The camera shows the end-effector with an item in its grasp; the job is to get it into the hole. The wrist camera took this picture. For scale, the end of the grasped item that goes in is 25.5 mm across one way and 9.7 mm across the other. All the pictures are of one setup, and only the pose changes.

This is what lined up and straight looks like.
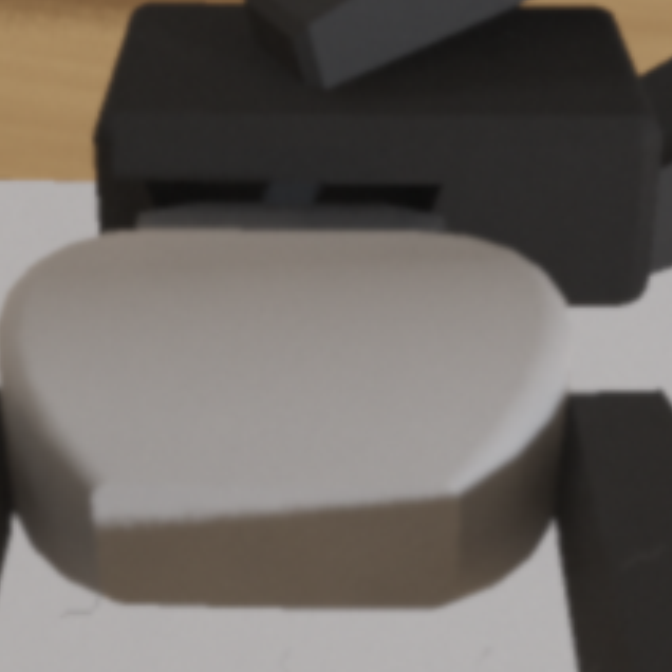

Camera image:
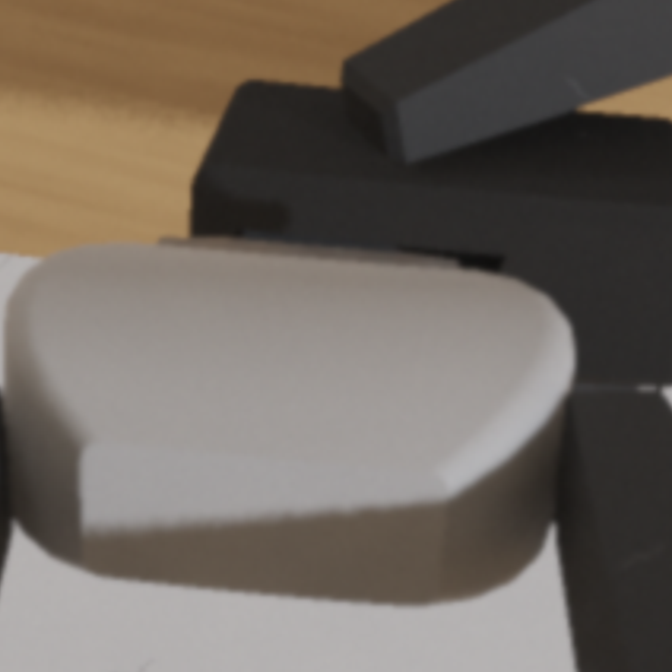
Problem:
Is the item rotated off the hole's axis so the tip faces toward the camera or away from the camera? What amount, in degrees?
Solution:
Away, 2°
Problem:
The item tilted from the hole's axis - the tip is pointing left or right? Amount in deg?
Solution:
Left, 1°
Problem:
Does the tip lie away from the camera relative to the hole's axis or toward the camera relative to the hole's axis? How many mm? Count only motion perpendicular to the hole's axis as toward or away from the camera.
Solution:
Toward, 5.1 mm
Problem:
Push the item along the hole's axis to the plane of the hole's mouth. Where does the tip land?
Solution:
(321, 232)
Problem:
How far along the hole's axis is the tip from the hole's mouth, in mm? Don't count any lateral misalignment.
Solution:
10.2 mm

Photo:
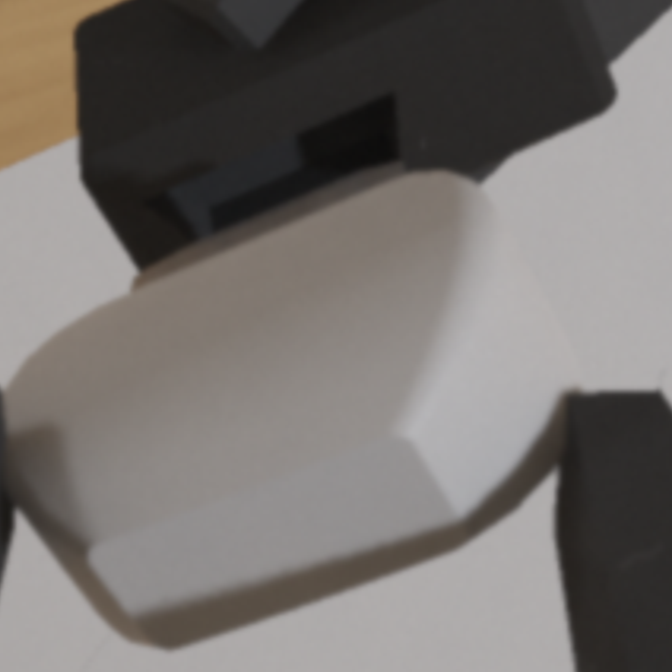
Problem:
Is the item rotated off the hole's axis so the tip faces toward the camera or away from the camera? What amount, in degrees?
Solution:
Away, 9°
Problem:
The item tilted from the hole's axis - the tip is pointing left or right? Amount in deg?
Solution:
Right, 8°
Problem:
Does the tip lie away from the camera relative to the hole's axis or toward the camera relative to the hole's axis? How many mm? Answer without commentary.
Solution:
Toward, 3.0 mm
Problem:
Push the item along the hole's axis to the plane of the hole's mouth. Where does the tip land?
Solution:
(276, 162)
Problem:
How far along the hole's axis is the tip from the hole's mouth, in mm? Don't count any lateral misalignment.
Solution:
11.3 mm

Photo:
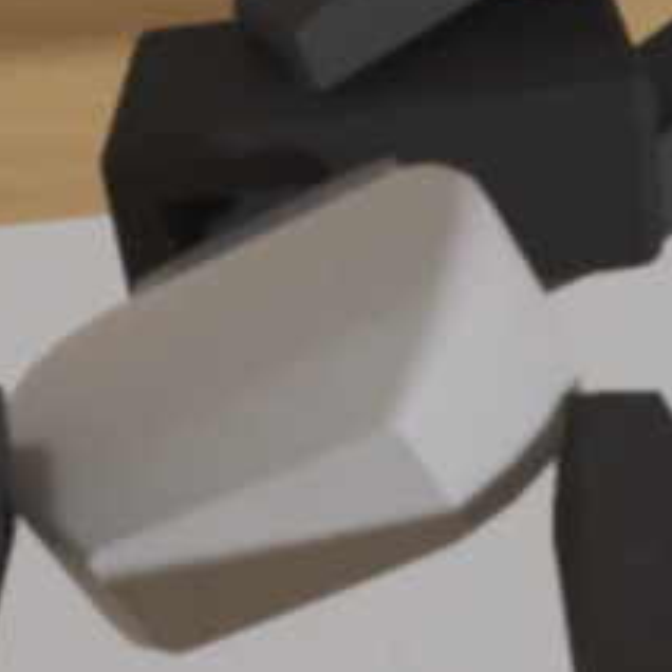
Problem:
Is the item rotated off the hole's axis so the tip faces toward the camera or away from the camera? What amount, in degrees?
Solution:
0°
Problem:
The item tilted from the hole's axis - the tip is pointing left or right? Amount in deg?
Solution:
0°
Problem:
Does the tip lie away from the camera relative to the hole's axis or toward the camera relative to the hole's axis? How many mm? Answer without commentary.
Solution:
Toward, 1.6 mm
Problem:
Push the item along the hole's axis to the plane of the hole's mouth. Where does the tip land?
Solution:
(294, 219)
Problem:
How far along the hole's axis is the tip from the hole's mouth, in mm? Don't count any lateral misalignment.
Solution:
2.6 mm

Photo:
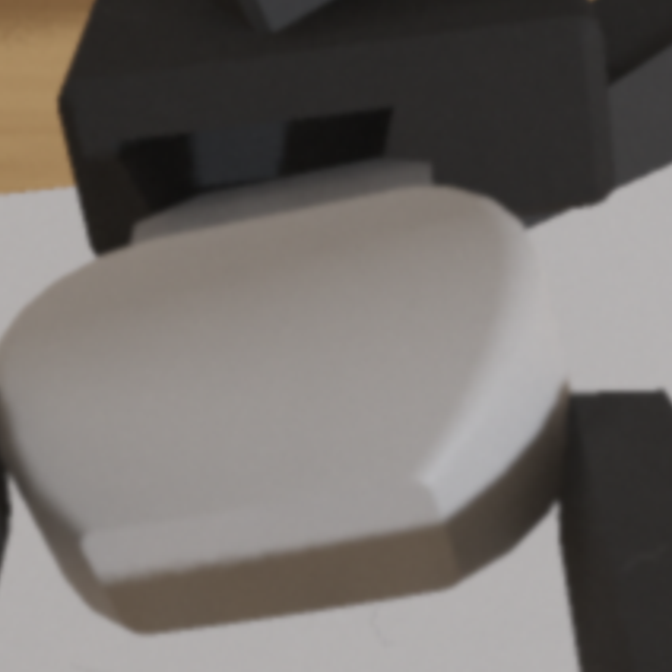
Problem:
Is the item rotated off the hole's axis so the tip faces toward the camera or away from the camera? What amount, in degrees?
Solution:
Toward, 6°
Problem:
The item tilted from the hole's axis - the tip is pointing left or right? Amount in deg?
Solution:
Right, 1°
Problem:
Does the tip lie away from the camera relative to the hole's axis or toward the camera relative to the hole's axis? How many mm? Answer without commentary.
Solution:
Toward, 1.0 mm
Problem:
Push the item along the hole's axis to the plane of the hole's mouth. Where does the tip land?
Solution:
(301, 168)
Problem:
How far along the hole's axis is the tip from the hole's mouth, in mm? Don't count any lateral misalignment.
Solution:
7.2 mm

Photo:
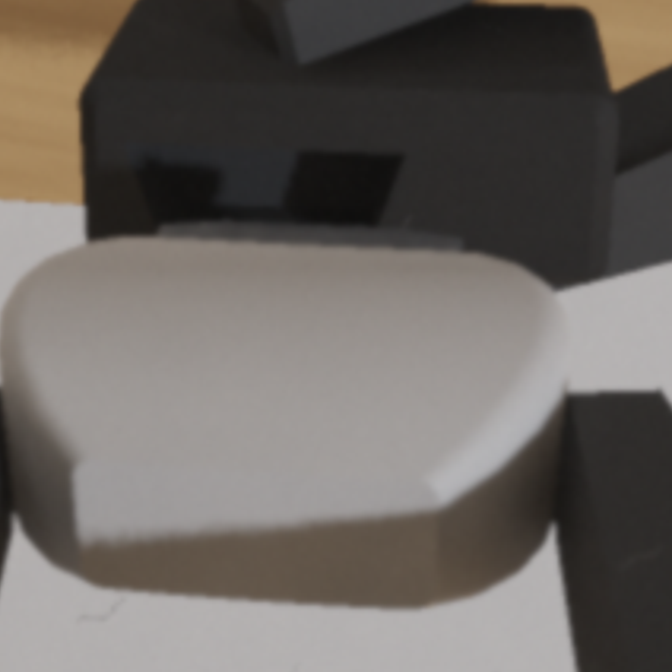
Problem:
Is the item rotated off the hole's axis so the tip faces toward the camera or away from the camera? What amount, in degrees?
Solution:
Away, 1°
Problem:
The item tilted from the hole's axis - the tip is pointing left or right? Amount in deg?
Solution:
Right, 1°
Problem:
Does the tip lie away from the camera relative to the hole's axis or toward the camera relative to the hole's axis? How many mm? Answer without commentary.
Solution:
Away, 0.6 mm
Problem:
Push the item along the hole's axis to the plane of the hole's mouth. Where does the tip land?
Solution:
(323, 218)
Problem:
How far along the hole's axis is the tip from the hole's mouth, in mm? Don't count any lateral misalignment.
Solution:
7.8 mm

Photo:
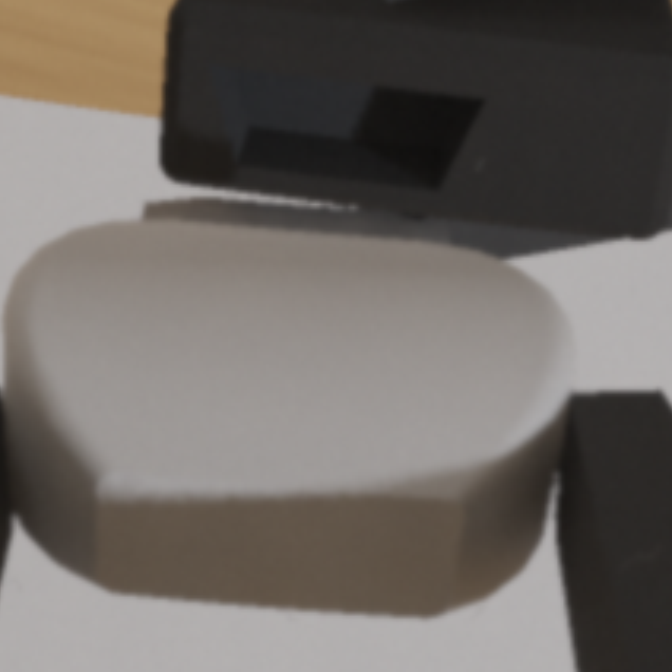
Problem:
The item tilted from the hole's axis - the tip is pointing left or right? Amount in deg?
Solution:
Left, 5°
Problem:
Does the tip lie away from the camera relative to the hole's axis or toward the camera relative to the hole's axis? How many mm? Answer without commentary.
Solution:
Away, 4.4 mm
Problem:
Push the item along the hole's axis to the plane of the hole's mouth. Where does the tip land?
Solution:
(310, 166)
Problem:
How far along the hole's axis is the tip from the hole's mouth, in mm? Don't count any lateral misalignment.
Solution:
13.6 mm

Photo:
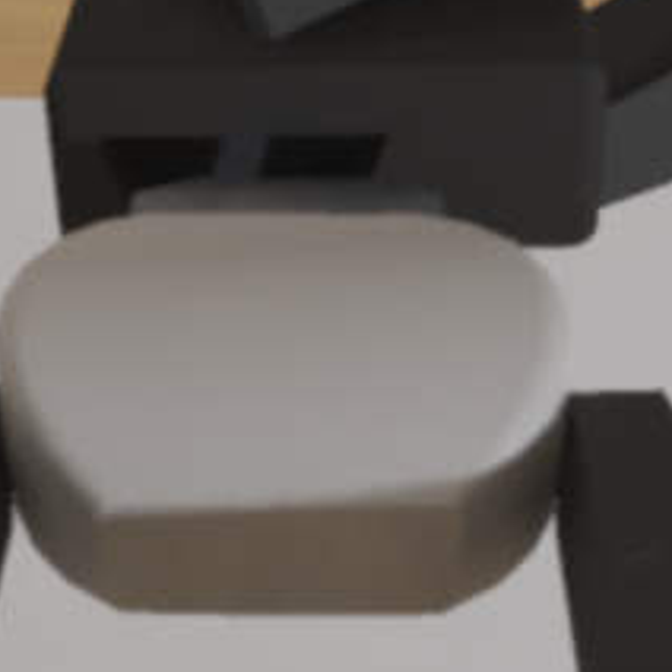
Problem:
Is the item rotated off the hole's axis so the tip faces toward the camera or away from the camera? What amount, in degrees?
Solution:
Toward, 1°
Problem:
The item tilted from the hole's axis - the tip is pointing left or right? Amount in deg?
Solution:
Left, 1°
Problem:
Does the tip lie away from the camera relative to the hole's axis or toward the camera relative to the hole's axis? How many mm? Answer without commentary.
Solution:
Toward, 0.5 mm
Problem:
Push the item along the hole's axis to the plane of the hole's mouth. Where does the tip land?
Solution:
(290, 183)
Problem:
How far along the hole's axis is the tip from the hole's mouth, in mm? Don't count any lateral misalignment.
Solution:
4.1 mm
